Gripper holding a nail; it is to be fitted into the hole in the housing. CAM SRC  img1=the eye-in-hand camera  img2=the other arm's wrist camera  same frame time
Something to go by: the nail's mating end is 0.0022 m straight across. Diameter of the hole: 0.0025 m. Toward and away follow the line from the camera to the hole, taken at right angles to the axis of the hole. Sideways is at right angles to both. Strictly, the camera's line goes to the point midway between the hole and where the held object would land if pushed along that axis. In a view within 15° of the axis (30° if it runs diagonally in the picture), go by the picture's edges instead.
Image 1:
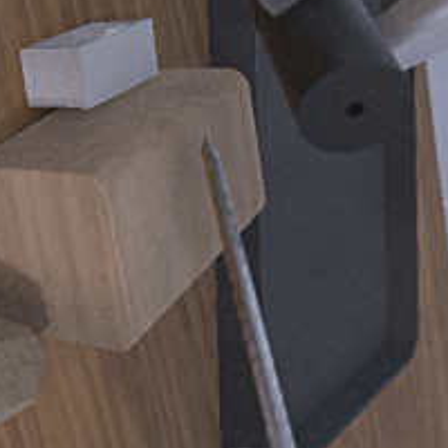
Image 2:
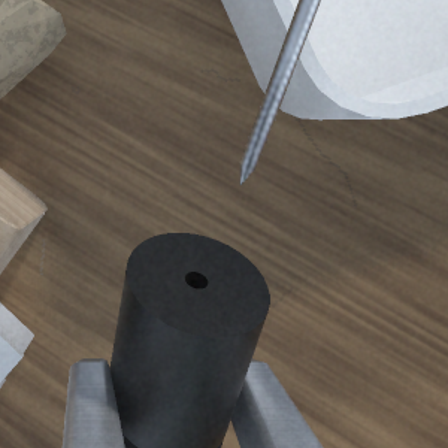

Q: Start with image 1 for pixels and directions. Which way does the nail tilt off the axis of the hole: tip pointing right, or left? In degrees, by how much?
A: Right, 0.9°

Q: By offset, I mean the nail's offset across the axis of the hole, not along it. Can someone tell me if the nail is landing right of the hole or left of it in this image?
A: It's landing left of it.

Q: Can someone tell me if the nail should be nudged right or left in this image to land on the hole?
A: It should be nudged right.

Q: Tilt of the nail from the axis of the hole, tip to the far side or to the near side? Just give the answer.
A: Far side

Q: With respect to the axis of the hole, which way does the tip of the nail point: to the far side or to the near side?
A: Far side
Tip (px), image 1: (205, 137)
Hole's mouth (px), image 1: (355, 109)
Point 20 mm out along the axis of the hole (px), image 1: (409, 215)
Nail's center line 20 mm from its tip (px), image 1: (230, 238)
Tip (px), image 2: (240, 184)
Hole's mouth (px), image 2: (196, 280)
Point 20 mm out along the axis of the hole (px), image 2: (233, 131)
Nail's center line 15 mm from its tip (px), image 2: (276, 88)
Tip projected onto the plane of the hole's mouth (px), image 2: (240, 185)
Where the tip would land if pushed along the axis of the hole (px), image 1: (205, 136)
